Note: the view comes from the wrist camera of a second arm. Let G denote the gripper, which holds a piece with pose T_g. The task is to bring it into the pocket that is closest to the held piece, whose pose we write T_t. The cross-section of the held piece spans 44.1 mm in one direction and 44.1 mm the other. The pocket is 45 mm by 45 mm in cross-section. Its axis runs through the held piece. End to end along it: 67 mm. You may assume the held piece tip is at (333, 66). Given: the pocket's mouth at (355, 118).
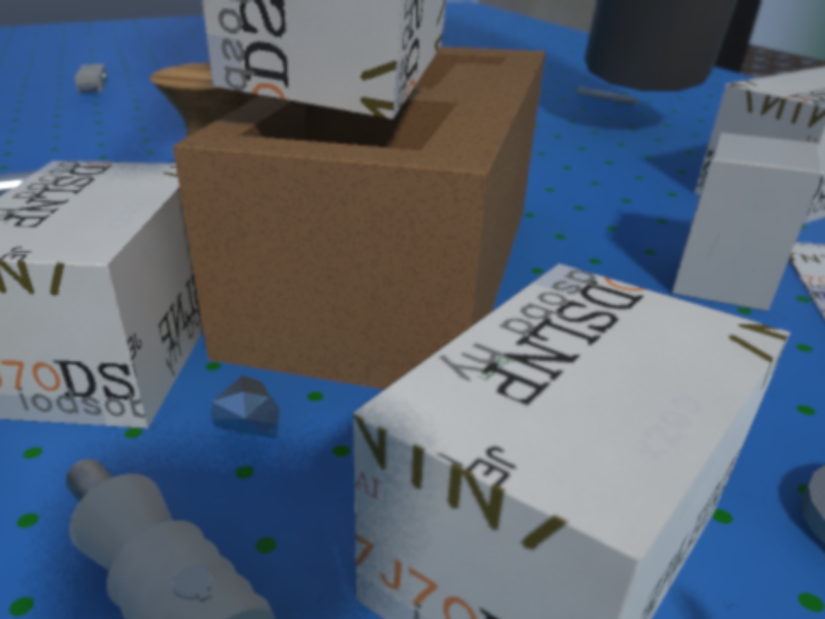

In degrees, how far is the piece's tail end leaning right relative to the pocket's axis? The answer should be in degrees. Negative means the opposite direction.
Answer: 2
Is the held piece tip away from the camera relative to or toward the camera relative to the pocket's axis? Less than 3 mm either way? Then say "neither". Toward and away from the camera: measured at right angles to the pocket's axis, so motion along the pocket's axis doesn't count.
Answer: neither
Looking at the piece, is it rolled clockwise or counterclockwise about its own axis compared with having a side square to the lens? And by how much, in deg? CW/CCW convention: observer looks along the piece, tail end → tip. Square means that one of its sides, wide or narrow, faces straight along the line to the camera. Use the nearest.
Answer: Clockwise, 20°
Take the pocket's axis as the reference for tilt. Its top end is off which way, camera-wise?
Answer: Toward the camera.
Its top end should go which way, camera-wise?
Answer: Away from the camera.
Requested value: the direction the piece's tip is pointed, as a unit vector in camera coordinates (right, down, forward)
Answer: [-0.03, 0.67, 0.74]
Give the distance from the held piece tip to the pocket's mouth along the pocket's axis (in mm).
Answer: 12 mm
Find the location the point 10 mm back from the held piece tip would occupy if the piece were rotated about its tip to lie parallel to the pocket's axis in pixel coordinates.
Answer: (332, 20)
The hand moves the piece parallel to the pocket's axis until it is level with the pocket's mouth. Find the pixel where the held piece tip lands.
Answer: (334, 116)
